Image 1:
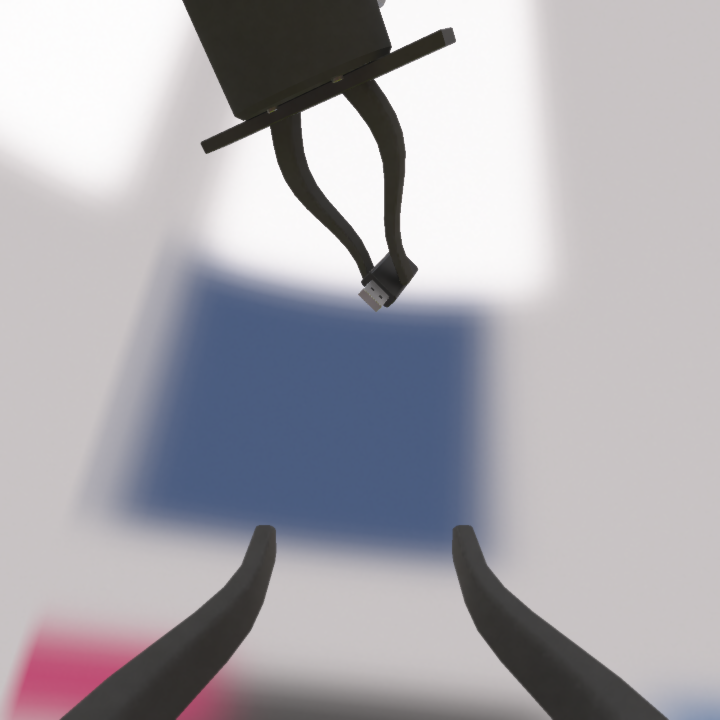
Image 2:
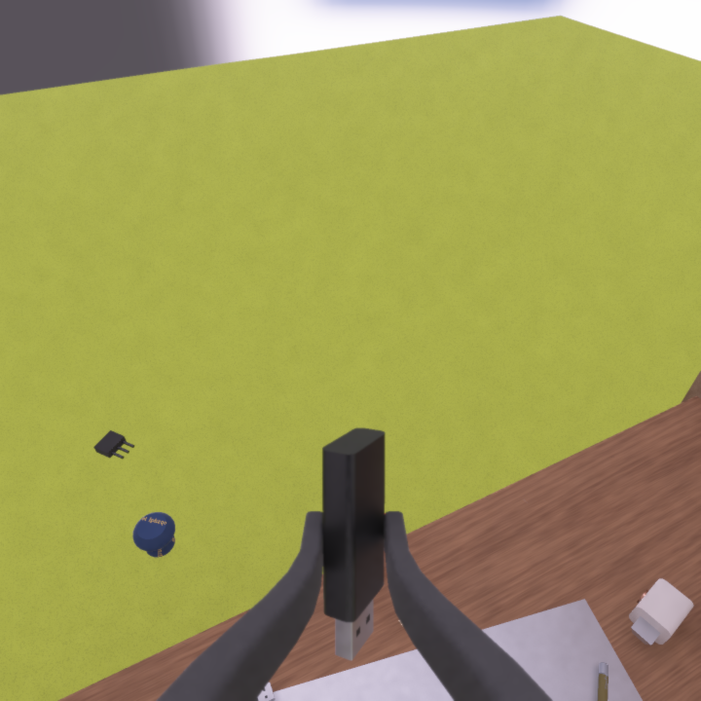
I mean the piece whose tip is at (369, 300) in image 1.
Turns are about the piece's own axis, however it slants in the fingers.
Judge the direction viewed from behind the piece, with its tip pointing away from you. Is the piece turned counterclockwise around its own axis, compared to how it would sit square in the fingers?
No
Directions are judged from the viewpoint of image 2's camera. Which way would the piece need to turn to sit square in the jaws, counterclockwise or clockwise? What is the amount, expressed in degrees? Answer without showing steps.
Counterclockwise, 27 degrees
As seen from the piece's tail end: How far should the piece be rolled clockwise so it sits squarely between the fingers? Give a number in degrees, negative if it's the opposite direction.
-27
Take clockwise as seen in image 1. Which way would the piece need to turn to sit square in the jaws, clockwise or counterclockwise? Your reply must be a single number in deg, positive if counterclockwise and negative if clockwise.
-27
